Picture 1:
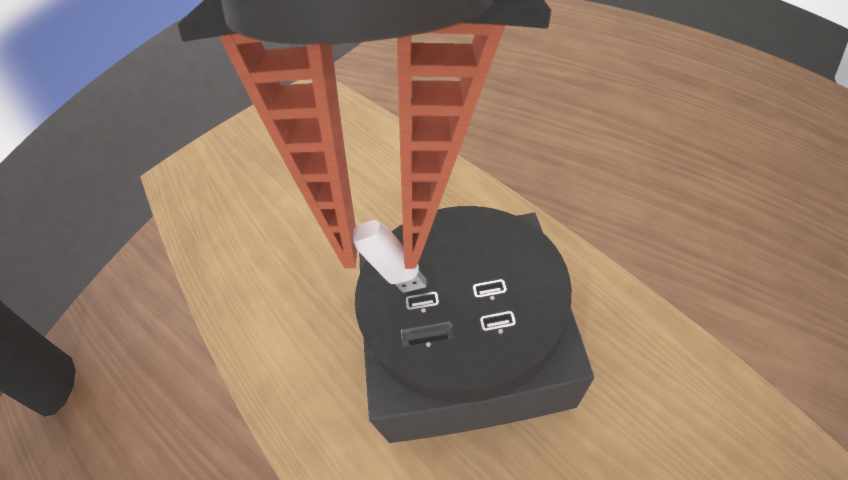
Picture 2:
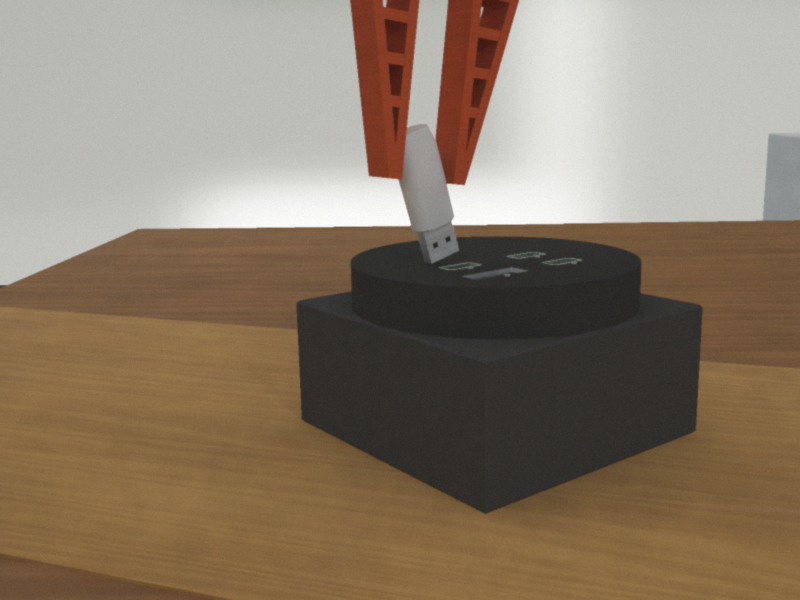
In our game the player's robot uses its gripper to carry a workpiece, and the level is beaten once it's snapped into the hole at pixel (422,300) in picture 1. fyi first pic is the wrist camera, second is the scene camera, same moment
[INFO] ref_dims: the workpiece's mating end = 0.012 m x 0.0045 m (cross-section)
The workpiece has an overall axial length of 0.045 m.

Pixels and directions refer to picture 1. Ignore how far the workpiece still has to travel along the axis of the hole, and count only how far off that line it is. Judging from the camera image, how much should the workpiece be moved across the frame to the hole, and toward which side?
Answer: 1.5 mm toward the right

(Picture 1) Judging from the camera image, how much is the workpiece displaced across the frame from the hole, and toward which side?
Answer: 1.5 mm toward the left

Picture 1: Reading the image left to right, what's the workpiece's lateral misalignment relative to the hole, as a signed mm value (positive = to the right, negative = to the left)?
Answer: -1.5 mm

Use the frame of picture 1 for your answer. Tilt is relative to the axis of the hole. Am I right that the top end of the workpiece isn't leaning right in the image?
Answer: Yes

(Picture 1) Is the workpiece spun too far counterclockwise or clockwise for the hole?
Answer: Clockwise

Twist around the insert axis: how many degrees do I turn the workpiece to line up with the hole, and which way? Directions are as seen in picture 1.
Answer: 6.8°, counterclockwise

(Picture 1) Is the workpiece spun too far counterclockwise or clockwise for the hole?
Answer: Clockwise

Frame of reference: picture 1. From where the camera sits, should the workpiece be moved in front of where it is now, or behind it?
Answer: in front
